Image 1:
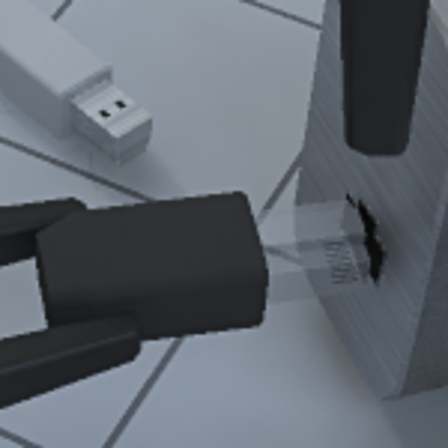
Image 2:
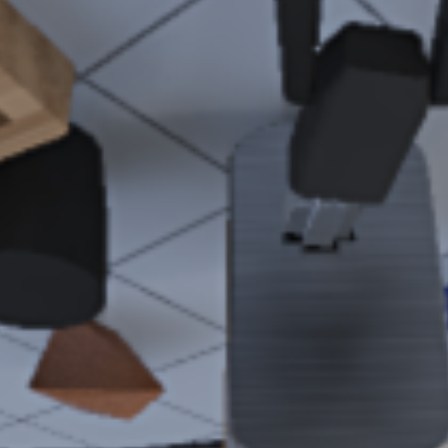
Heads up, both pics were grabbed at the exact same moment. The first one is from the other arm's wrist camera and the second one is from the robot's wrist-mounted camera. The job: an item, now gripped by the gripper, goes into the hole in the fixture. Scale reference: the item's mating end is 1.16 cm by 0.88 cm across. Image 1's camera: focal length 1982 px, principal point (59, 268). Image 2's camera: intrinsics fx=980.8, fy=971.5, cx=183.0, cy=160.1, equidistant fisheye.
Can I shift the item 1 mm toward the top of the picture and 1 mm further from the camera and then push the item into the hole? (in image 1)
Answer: Not yet. Tilt the item's tail end 7° toward the bottom of the picture and 7° nearer to the camera, pivoting on its tip. Then make that move, and guide it straight in.
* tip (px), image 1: (358, 245)
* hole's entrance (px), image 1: (362, 239)
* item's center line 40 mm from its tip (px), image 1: (78, 280)
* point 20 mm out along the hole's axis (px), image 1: (231, 272)
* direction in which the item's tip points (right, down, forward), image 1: [0.99, -0.12, 0.10]
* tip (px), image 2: (315, 221)
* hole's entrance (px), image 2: (320, 224)
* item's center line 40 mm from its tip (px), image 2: (376, 72)
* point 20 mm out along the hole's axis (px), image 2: (328, 158)
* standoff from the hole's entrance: 1 mm
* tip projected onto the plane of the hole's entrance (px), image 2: (315, 225)
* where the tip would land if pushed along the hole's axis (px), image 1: (365, 243)
